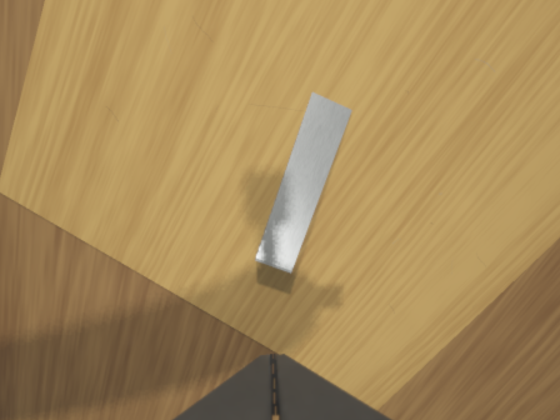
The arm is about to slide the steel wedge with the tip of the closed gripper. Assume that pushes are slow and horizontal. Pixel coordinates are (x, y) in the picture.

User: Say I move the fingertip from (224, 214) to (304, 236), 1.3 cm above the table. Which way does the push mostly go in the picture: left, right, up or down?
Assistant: right

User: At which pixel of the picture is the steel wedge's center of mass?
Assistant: (292, 209)

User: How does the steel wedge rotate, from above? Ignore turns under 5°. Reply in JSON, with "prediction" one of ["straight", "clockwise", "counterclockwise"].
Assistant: {"prediction": "counterclockwise"}
